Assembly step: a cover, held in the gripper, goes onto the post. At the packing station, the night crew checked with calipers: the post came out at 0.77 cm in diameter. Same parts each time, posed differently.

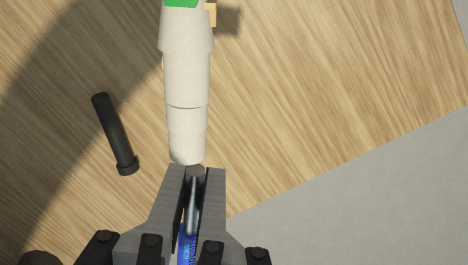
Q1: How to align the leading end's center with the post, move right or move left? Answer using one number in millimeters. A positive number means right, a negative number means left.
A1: 3

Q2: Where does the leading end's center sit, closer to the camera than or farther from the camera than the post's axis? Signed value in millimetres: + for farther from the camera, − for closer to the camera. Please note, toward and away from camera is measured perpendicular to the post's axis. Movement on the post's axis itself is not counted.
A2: -5

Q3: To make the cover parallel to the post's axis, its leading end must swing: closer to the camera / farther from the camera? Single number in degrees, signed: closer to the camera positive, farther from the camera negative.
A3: -7

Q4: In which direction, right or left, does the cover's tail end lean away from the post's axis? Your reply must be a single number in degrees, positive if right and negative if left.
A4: -4

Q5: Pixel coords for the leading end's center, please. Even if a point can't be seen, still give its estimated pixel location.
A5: [187, 155]

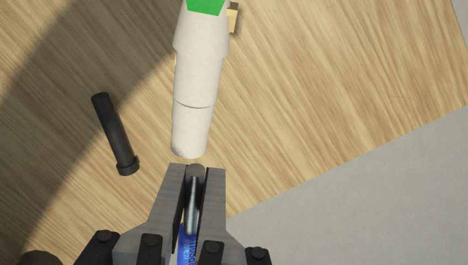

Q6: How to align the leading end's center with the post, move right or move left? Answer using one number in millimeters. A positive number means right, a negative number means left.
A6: 3

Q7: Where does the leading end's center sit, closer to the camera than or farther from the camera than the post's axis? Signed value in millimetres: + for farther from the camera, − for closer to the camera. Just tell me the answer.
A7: -1

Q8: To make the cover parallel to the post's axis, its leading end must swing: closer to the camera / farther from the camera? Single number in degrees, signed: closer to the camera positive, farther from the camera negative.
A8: -1

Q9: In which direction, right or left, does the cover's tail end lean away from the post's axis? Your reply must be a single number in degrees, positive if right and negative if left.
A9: 3

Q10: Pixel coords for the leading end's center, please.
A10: [188, 147]

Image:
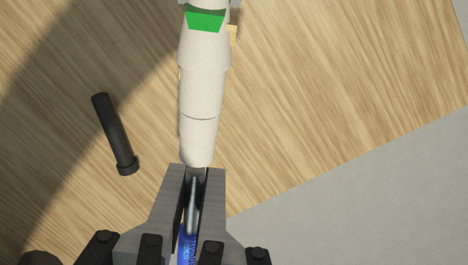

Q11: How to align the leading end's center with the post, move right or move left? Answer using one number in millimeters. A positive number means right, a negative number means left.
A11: 0

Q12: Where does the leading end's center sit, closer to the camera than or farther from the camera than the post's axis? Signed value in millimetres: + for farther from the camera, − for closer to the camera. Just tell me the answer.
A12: 0

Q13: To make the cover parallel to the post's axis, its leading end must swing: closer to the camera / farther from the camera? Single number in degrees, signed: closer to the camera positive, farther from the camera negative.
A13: 0

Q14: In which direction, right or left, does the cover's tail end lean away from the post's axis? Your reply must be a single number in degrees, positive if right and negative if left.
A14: 0

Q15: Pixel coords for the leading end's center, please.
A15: [196, 156]

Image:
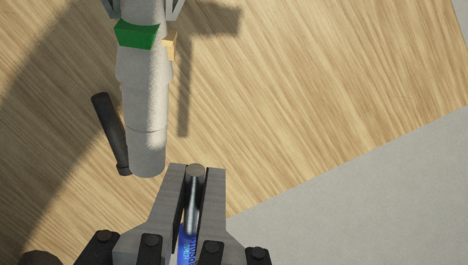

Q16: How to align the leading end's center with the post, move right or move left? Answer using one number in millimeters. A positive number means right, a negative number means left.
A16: 19

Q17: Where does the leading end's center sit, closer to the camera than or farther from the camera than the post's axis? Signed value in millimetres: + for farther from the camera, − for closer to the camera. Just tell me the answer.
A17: -1

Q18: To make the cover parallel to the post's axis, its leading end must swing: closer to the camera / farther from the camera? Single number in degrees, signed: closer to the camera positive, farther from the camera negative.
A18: 3

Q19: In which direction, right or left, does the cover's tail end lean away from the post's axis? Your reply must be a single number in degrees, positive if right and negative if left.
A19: 0

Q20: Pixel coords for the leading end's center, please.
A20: [147, 165]

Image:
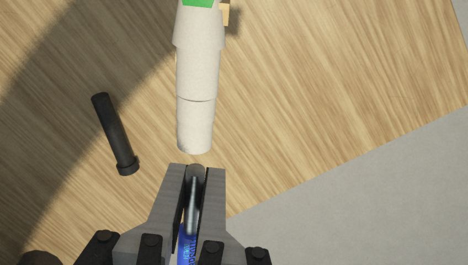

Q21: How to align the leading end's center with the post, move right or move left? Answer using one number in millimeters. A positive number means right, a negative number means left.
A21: 1

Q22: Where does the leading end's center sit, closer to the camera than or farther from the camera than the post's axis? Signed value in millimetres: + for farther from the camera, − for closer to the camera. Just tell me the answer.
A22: 3

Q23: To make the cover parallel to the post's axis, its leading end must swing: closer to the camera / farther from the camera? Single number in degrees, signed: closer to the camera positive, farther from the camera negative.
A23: -6

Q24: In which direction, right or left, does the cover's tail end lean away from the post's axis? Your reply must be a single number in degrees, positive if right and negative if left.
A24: -1

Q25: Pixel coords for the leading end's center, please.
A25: [194, 145]

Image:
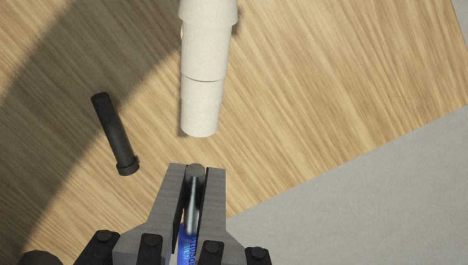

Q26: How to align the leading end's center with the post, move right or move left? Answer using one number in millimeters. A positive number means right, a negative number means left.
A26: 0

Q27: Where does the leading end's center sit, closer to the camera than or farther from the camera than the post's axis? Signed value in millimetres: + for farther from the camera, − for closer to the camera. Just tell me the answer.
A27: 0

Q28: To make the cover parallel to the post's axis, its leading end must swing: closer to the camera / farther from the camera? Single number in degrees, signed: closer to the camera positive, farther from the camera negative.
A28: 0

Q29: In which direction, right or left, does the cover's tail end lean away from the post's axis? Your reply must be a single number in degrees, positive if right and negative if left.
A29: 0

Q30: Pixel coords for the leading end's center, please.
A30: [199, 126]

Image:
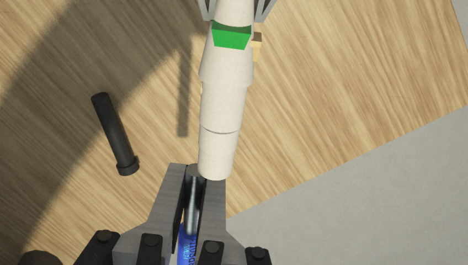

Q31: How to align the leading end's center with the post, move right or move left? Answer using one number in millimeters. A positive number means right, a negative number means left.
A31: -7

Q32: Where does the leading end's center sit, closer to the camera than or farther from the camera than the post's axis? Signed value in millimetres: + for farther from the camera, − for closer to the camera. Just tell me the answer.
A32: -3

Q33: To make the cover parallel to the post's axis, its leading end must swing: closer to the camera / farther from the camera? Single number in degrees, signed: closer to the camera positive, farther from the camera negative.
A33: 0

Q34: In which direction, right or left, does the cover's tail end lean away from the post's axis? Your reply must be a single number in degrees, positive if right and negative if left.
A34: 0

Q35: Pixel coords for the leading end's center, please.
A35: [214, 168]

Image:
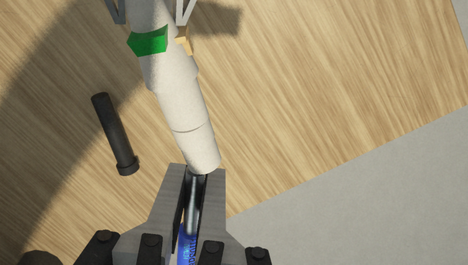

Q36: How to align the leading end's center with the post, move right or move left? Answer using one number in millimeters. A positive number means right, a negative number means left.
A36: -3

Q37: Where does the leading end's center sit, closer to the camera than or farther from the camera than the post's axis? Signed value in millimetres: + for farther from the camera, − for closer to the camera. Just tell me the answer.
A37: 1

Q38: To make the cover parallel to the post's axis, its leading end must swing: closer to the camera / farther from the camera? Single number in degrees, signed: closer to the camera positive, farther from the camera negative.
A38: 5

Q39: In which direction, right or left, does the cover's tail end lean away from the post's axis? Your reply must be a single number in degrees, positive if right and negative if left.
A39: -19

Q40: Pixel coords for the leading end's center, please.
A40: [204, 162]
